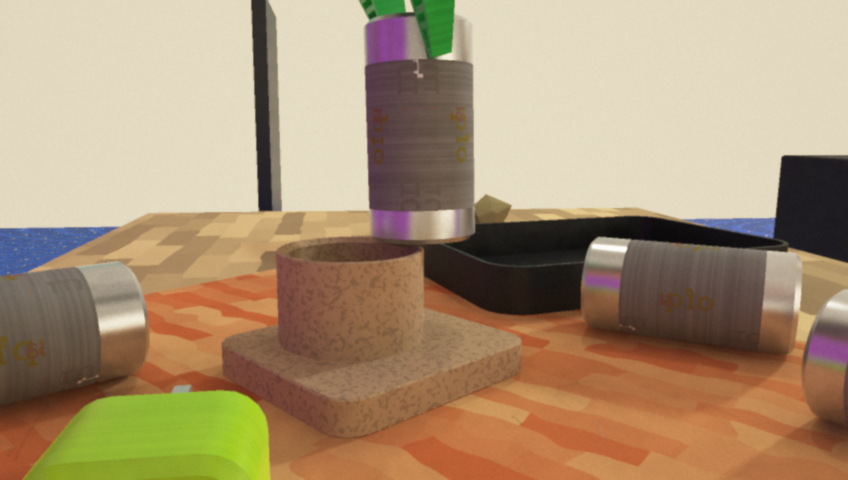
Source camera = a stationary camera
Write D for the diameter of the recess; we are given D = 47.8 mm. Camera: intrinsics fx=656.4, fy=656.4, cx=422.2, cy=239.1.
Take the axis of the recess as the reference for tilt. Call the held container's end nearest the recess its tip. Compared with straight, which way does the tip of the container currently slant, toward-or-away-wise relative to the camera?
Toward the camera
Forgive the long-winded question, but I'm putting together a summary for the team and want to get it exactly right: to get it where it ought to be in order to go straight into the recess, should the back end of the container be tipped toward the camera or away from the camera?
Toward
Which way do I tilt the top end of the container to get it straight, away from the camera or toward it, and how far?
Toward the camera, 2 degrees
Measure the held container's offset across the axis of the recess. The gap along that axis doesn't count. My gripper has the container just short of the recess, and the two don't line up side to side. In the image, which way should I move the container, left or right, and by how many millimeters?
Left, 28.1 mm
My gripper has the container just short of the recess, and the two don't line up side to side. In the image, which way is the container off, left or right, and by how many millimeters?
Right, 28.1 mm
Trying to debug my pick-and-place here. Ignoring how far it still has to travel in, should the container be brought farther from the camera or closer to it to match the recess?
Closer
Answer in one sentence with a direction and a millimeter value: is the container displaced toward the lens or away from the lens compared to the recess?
It is displaced 17.2 mm away from the lens.
